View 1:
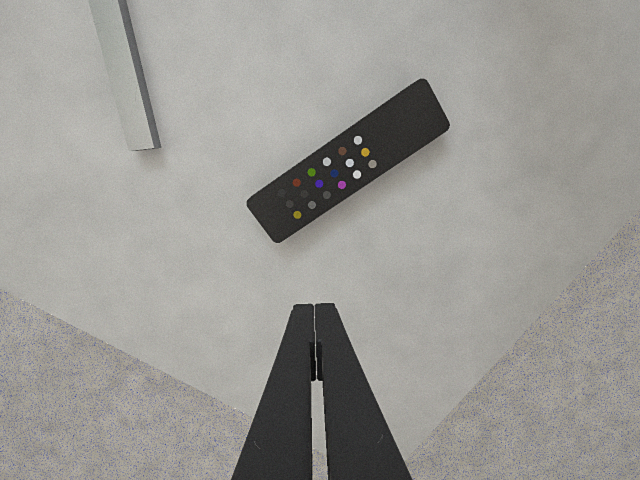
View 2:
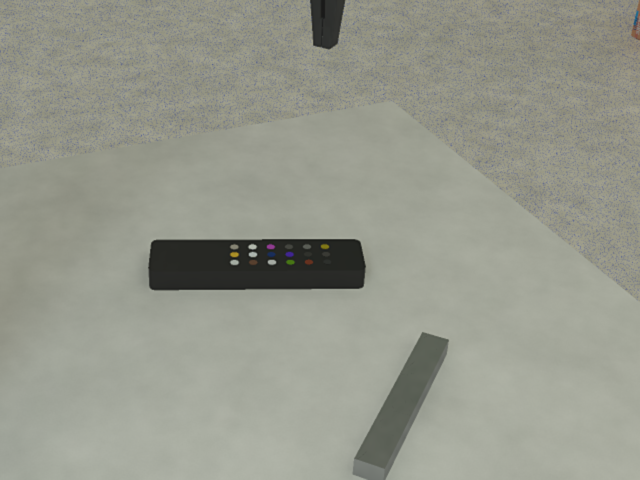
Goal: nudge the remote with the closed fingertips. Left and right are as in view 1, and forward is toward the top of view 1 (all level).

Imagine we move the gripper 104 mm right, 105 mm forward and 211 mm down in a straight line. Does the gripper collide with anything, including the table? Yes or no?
Yes
